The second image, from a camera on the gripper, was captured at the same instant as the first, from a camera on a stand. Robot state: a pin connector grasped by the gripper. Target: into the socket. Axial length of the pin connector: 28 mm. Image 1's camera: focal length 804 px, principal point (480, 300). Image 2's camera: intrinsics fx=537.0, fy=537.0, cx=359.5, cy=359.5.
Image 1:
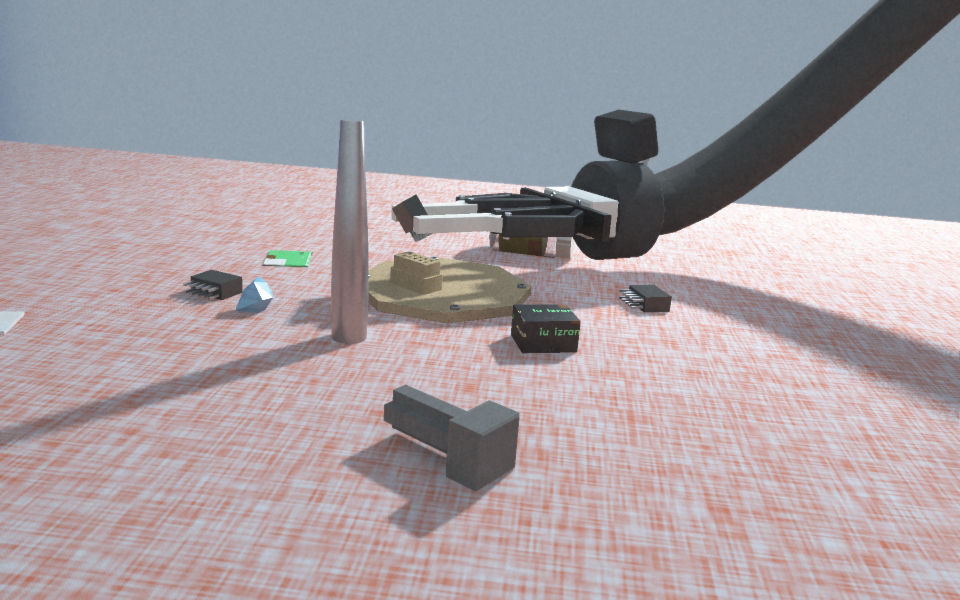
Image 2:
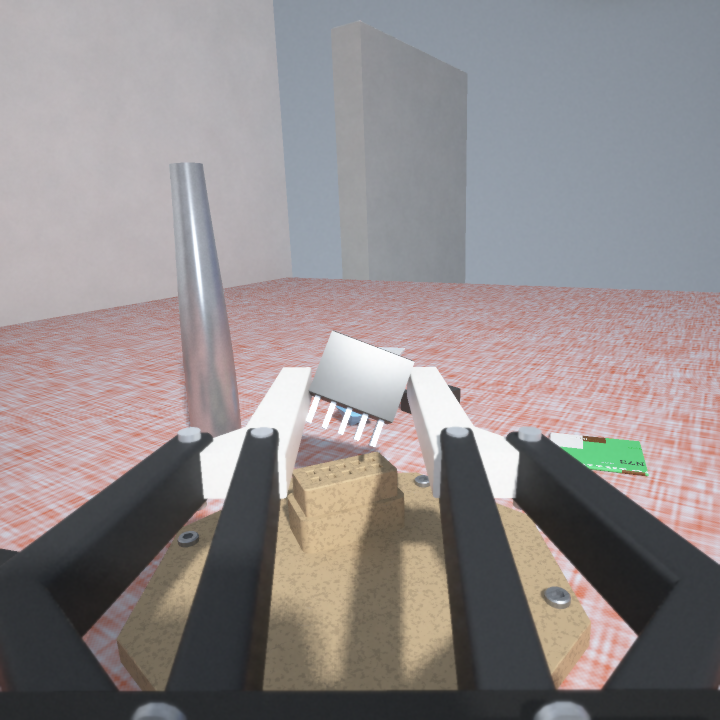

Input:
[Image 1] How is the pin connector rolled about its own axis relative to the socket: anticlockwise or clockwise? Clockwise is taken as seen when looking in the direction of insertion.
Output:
Clockwise
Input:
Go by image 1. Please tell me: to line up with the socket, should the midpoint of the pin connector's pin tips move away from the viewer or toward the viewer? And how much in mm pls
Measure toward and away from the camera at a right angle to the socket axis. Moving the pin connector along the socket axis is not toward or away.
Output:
Toward, 1.2 mm
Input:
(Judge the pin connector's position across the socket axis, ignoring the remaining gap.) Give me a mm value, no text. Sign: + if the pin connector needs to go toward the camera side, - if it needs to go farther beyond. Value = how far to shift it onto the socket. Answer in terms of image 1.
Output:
1.2
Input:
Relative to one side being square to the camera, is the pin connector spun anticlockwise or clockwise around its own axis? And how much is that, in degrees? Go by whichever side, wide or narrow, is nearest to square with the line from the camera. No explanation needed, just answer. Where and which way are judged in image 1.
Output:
Anticlockwise, 19°
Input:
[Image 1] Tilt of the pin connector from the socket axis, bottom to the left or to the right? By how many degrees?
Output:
Right, 32°
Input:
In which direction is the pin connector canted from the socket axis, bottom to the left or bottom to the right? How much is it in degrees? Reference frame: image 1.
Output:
Right, 32°
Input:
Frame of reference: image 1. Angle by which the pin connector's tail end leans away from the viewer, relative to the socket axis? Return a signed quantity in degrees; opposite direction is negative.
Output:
+13
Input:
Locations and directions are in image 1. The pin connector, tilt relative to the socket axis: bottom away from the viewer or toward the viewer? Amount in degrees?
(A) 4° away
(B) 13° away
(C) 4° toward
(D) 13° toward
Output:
D
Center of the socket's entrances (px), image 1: (417, 257)
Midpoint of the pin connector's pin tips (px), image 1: (424, 238)
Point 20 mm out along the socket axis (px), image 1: (418, 229)
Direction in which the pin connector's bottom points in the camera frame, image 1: [0.48, 0.87, 0.13]
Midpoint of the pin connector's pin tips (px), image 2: (339, 434)
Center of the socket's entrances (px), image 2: (344, 469)
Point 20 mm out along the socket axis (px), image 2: (341, 409)
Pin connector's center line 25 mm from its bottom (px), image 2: (368, 357)
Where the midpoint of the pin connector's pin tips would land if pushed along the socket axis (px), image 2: (342, 475)
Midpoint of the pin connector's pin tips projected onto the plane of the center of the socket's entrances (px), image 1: (423, 257)
